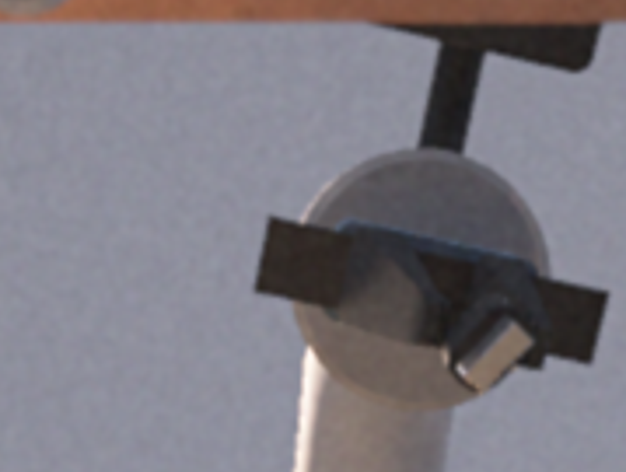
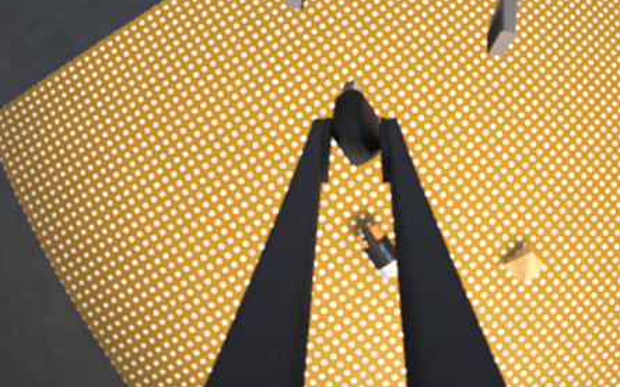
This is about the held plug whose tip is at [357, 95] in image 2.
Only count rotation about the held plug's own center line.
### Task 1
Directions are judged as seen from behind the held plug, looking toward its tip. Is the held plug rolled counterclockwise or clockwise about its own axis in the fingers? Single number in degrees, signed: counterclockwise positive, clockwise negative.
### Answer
31
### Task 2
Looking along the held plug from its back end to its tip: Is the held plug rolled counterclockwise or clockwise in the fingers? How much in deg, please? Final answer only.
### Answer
counterclockwise, 31°
